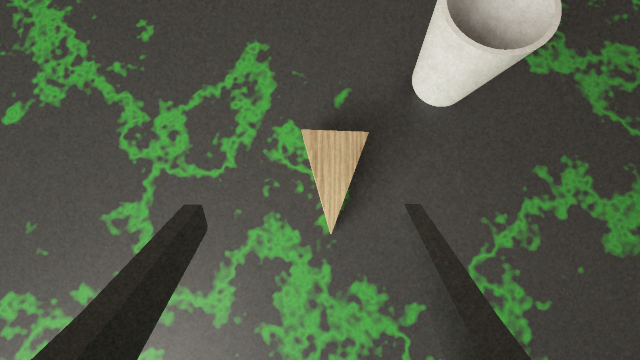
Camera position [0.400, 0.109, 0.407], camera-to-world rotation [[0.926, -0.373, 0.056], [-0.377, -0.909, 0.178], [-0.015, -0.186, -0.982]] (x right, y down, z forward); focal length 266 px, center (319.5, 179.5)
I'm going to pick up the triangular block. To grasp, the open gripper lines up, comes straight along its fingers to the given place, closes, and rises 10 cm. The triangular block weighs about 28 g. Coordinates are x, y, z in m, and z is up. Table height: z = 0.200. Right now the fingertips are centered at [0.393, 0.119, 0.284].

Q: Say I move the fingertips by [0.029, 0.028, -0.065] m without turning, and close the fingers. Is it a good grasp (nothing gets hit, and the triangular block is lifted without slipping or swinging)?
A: Yes.

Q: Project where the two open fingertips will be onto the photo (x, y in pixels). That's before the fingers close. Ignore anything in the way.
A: [270, 169] and [394, 169]
